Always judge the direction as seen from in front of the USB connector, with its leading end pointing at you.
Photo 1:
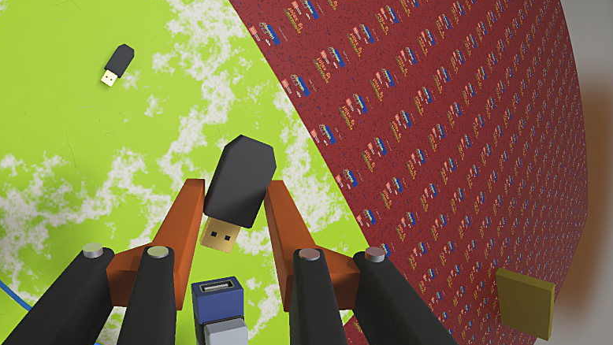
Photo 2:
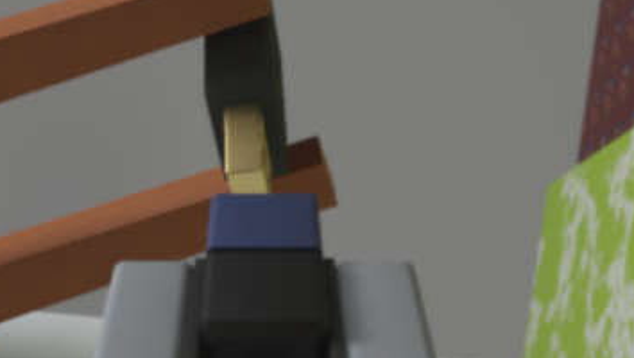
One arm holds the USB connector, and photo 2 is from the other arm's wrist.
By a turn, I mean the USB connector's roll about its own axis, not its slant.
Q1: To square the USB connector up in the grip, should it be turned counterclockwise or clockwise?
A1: counterclockwise
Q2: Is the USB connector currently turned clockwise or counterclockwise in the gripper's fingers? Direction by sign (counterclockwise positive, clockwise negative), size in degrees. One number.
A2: -11
